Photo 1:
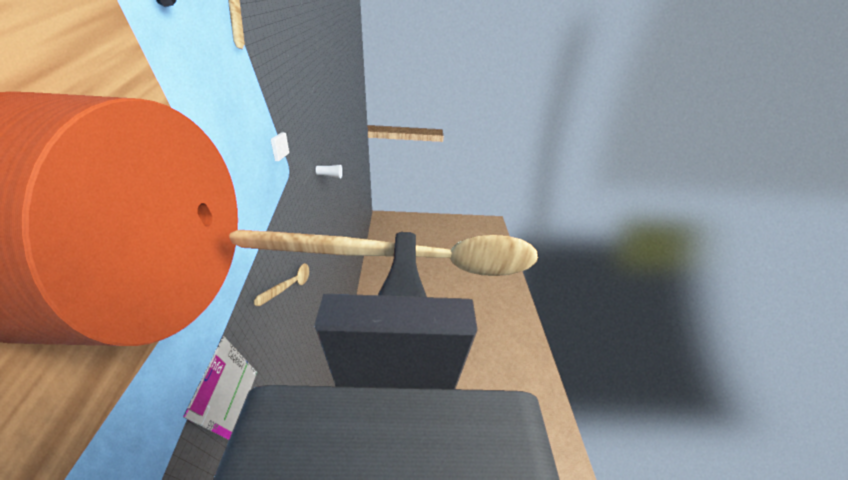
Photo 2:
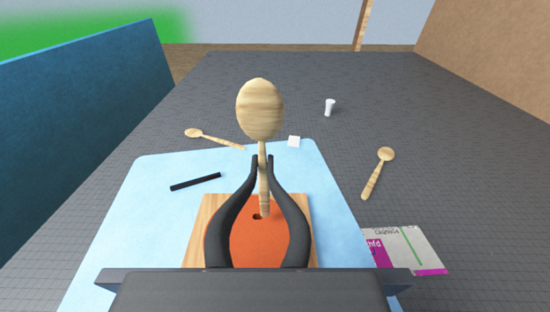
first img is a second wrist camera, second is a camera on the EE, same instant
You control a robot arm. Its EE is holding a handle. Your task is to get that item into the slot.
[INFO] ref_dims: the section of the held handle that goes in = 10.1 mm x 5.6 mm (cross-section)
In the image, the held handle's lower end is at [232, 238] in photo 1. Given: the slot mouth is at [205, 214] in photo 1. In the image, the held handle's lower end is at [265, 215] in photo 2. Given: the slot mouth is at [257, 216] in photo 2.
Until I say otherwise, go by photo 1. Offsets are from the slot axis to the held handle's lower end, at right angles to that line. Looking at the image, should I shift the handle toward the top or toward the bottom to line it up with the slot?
Shift it toward the top of the image.
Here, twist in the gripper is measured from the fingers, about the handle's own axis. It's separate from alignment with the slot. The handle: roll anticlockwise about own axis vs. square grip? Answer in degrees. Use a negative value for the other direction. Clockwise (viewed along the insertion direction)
0.0
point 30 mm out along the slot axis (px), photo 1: [271, 217]
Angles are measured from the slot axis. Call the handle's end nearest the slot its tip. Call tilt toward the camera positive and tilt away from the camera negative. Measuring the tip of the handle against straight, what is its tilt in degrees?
-1.8°
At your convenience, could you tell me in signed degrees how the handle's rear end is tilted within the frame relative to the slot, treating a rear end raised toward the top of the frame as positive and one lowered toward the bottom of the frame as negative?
-1.7°
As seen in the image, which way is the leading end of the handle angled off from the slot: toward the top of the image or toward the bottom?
top
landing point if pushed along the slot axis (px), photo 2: [265, 221]
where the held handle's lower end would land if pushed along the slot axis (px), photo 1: [206, 237]
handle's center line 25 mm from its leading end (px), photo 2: [264, 203]
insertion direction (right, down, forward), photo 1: [-1.00, -0.04, -0.04]
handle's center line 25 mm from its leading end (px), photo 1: [285, 242]
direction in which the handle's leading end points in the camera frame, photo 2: [0.00, 0.71, 0.70]
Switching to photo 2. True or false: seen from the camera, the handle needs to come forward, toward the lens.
False
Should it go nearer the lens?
No
